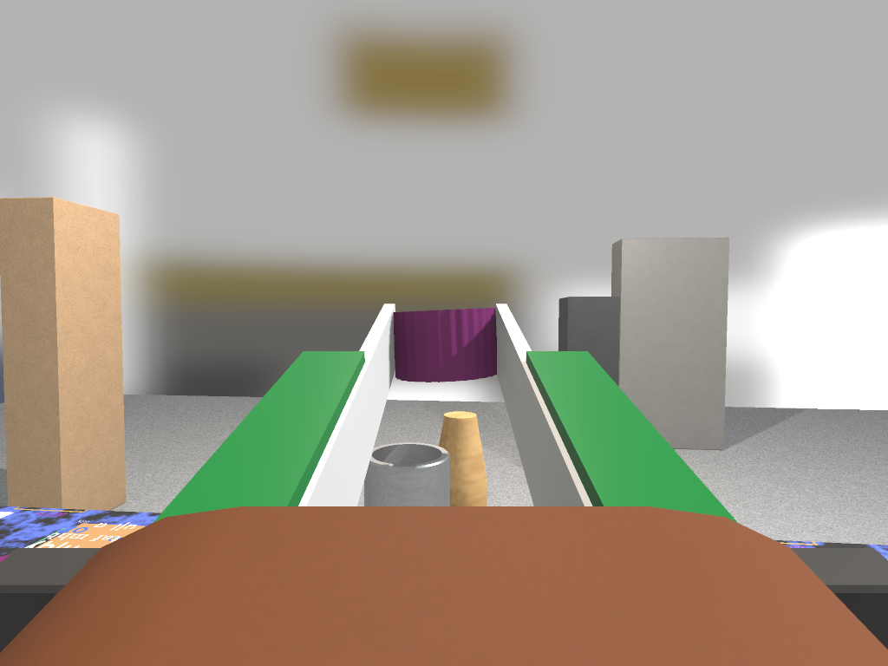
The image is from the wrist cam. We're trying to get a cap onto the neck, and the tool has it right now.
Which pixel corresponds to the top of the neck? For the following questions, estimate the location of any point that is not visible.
[407, 453]

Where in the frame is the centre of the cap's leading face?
[446, 374]

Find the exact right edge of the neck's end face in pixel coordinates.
[448, 453]

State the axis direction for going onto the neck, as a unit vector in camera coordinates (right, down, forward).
[0.00, 1.00, 0.04]

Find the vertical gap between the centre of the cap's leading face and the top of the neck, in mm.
26.2 mm

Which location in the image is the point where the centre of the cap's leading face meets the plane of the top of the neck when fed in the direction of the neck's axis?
[446, 451]

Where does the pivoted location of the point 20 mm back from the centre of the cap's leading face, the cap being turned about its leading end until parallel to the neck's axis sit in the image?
[447, 315]

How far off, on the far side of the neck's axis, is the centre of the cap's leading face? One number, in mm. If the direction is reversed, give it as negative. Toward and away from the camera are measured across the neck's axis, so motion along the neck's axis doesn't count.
2.2

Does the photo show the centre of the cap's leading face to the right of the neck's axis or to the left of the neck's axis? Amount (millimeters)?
right, 13.3 mm

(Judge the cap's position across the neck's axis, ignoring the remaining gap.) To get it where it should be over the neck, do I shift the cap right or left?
left

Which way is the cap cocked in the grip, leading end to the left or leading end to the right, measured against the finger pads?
right

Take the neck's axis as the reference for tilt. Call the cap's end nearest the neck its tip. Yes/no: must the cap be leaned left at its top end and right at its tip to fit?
no
